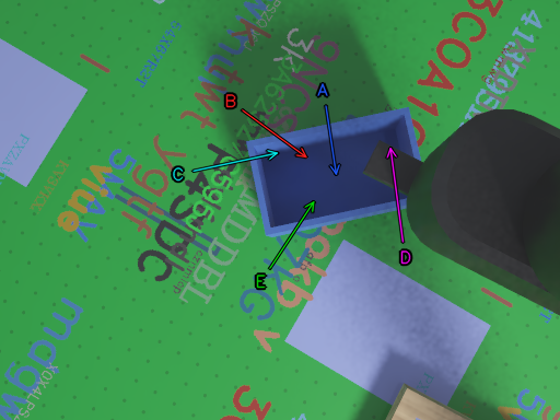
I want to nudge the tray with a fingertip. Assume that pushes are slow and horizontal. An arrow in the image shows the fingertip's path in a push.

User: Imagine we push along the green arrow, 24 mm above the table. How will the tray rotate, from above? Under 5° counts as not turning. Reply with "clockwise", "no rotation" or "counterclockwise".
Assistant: clockwise
